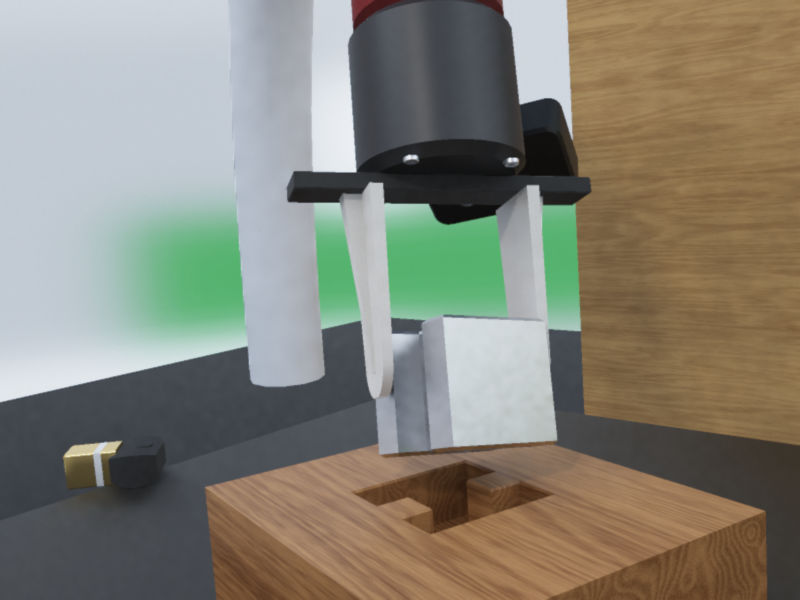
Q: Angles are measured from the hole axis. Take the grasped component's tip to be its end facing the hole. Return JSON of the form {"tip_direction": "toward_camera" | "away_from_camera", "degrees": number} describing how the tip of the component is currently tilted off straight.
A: {"tip_direction": "toward_camera", "degrees": 18}
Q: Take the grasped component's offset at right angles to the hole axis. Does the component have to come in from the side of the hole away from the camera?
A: Yes
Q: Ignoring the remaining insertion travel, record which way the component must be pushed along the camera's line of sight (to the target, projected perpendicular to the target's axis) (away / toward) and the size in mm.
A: Toward, 5.1 mm
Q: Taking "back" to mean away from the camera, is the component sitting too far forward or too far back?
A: too far back
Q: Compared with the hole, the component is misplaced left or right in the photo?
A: Right
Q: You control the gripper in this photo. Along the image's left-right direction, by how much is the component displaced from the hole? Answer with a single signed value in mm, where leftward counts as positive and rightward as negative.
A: -6.3 mm
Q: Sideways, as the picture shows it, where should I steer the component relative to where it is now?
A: Further left
